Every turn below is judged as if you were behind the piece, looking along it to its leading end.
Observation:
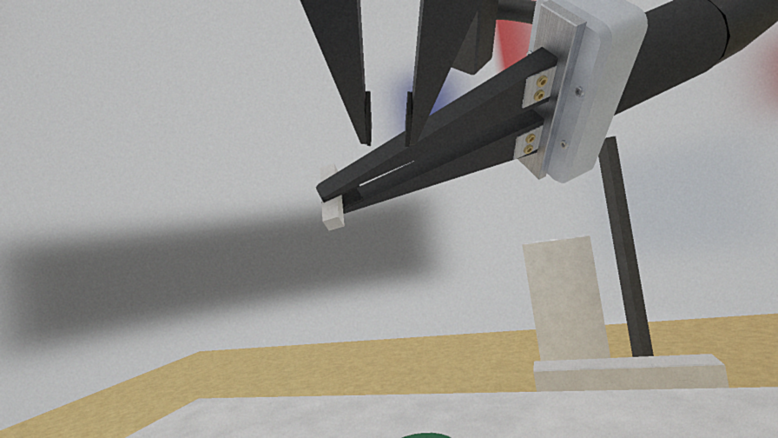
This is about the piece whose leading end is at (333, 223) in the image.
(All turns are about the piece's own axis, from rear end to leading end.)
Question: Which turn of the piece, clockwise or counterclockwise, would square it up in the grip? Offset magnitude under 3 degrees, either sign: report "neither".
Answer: counterclockwise
